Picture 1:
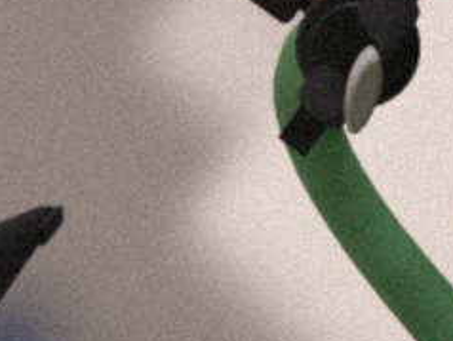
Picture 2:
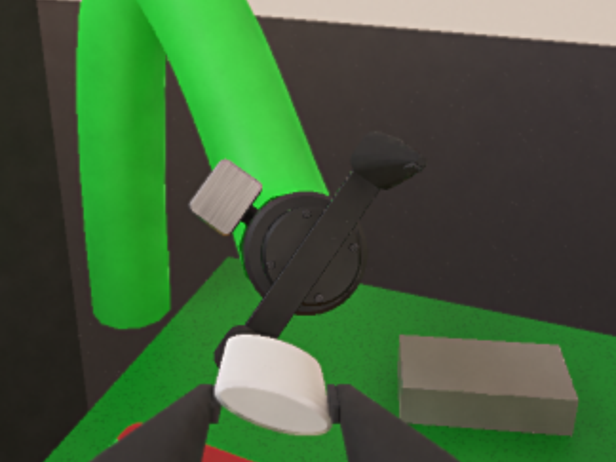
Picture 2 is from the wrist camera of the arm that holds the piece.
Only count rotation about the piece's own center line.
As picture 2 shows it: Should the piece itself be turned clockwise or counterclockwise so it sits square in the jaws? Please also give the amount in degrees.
counterclockwise, 18°
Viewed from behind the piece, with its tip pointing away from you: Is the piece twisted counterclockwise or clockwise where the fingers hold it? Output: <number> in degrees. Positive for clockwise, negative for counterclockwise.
18
